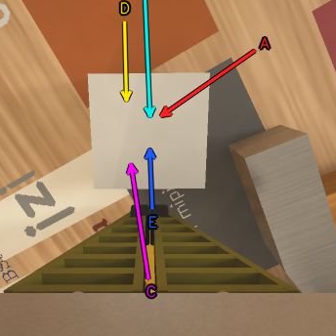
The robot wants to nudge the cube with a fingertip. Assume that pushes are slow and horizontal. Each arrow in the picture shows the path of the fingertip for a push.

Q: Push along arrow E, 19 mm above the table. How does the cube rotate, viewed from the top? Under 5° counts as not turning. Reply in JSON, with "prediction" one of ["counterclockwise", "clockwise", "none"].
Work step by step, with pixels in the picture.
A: The push goes from (152, 208) to (149, 149).
In the picture, it goes mostly up.
The center of mass is at (148, 125).
The push's line passes through the center of mass.
Pushing up, through the center of mass, slides it with almost no turn.
Answer: {"prediction": "none"}
